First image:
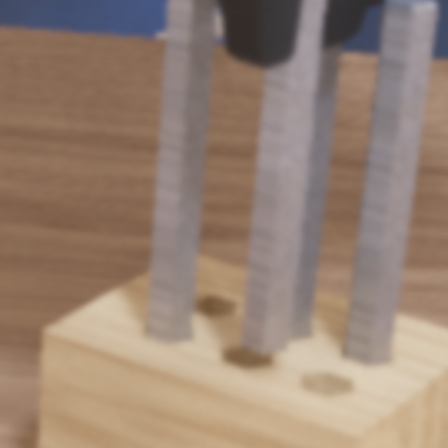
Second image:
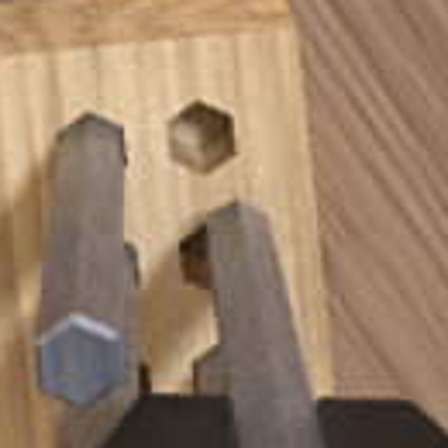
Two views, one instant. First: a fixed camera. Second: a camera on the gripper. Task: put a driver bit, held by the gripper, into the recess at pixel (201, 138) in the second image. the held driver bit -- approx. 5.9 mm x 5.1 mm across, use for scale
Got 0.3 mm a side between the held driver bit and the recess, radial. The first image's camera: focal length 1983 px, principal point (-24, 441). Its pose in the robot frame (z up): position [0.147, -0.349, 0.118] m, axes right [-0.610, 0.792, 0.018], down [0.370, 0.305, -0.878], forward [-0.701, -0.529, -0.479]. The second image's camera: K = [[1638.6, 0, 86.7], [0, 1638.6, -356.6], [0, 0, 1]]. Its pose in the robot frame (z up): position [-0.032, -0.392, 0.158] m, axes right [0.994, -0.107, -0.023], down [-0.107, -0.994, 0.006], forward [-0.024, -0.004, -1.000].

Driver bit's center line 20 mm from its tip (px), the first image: (282, 171)
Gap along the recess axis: 3.4 mm
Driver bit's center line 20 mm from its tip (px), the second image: (256, 336)
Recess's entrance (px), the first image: (326, 383)
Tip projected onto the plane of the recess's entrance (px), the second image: (234, 217)
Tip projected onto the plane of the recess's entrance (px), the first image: (262, 372)
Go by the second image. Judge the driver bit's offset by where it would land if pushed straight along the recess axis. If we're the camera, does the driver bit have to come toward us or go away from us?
toward us
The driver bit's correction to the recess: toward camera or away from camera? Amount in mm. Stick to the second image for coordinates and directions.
Toward camera, 7.0 mm.
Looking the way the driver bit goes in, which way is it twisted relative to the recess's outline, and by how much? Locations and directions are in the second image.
Clockwise, 6.8°
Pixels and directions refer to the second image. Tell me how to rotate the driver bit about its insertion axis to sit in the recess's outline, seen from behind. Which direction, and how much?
Counterclockwise, 6.8 degrees
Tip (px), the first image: (265, 344)
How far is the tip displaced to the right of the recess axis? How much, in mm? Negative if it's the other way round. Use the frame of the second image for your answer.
1.6
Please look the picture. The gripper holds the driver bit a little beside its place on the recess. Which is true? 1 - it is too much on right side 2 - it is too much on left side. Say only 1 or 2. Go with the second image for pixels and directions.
1
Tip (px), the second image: (236, 231)
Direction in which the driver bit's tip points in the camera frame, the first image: [-0.02, 0.88, 0.48]
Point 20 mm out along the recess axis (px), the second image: (214, 224)
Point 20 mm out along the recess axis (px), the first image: (346, 212)
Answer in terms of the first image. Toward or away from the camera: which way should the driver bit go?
Toward the camera
